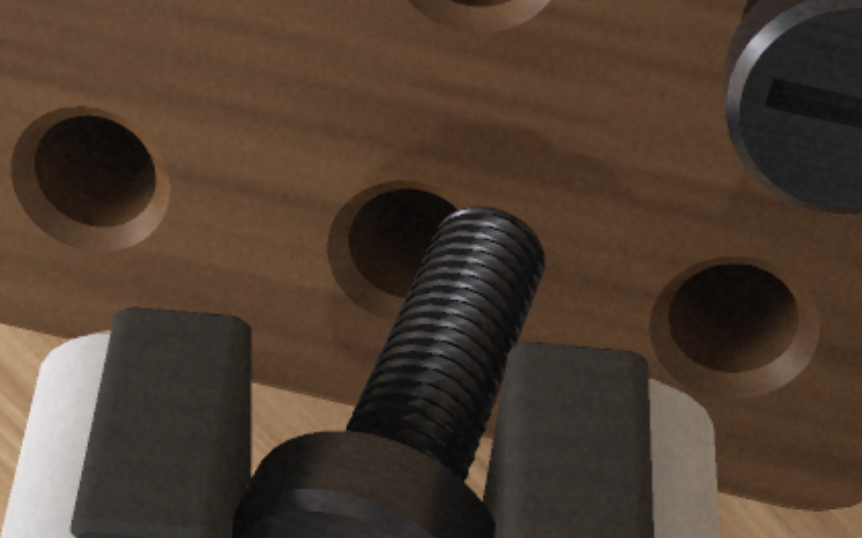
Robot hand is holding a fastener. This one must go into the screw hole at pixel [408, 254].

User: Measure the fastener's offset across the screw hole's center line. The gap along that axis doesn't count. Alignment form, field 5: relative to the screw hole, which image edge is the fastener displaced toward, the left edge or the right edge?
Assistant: Right edge
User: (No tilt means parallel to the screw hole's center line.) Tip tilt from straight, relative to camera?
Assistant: 12° toward the camera.
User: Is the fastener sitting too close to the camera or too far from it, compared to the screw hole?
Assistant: Too close
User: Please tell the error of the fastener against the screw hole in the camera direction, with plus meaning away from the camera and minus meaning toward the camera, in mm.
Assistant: -8 mm
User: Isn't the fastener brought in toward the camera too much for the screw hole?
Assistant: Yes
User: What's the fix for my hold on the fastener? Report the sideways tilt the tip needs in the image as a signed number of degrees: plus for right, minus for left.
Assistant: -8°
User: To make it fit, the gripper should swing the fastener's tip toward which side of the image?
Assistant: Left
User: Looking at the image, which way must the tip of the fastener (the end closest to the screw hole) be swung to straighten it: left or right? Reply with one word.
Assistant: left
